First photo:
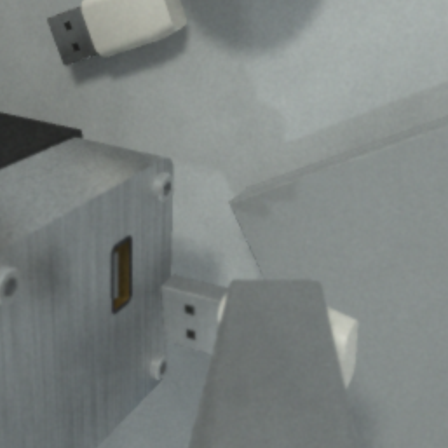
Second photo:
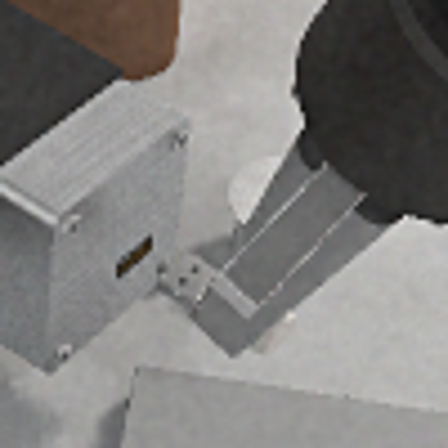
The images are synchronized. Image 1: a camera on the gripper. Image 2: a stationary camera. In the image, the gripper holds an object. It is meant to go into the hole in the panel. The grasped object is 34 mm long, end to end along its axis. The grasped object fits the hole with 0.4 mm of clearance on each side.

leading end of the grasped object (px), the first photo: [168, 307]
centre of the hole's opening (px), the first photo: [121, 275]
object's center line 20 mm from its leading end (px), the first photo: [270, 335]
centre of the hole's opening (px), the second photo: [134, 256]
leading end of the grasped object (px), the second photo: [171, 270]
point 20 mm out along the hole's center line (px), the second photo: [195, 295]
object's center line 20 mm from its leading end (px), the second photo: [235, 308]
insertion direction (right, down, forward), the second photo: [-0.79, -0.47, 0.40]
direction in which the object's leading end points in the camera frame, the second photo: [-0.81, -0.45, 0.38]
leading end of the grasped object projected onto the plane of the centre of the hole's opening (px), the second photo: [132, 246]
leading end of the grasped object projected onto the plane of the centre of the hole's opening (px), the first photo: [108, 290]

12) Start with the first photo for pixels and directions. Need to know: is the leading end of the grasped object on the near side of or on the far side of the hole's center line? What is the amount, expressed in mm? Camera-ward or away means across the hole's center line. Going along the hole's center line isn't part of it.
3 mm to the near side

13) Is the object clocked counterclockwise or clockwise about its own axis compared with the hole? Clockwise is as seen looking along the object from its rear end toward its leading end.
counterclockwise
